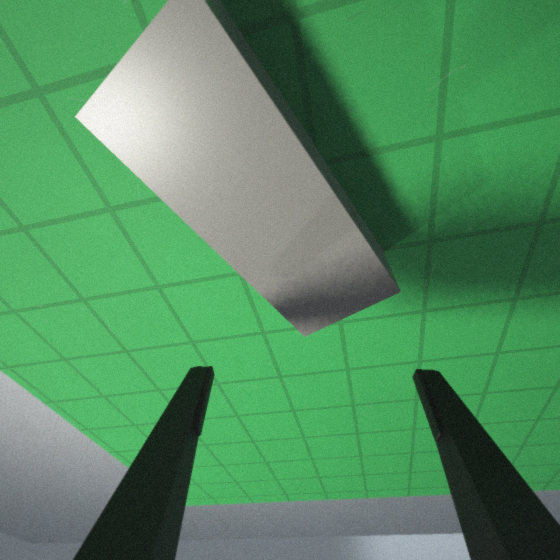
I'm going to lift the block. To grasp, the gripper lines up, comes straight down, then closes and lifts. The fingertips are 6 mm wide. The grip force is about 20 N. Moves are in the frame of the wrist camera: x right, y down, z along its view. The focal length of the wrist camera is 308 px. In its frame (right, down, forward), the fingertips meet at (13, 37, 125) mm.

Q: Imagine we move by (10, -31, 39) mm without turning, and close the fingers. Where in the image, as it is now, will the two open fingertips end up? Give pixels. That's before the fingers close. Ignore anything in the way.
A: (247, 290) and (400, 291)

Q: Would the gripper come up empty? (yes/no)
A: yes

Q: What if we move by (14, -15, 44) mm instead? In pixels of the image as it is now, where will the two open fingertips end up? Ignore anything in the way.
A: (256, 320) and (404, 321)

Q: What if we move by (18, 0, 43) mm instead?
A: (263, 346) and (412, 348)
